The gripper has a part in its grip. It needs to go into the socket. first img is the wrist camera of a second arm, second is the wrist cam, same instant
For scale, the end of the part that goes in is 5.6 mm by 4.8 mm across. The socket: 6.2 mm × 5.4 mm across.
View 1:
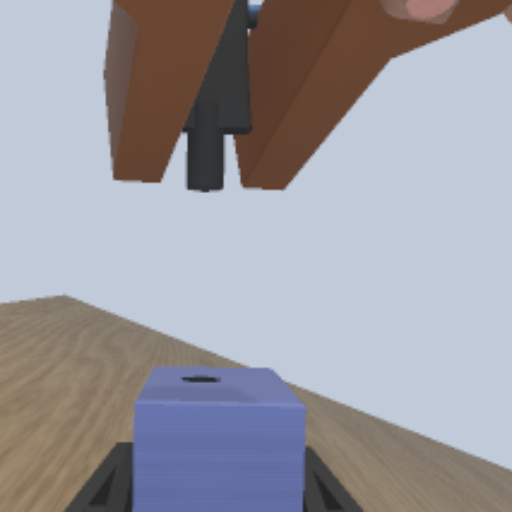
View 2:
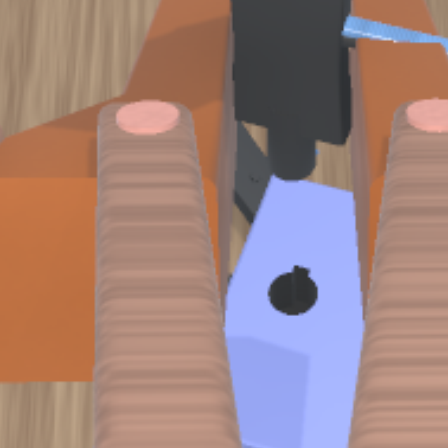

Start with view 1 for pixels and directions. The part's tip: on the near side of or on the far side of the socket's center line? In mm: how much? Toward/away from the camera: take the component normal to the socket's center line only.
near side, 0.2 mm
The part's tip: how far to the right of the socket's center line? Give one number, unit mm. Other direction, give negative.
0.0
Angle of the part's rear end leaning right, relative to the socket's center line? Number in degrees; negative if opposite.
0
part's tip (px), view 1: (205, 188)
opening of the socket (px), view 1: (201, 379)
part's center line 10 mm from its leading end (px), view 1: (206, 109)
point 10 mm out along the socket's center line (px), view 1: (202, 302)
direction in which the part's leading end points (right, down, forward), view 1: [-0.02, 1.00, 0.07]
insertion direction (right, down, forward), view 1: [-0.02, 1.00, 0.07]
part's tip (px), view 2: (291, 162)
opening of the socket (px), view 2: (293, 293)
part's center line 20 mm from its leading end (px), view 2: (290, 28)
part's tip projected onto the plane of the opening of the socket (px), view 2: (292, 294)
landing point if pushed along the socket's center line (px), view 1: (201, 379)
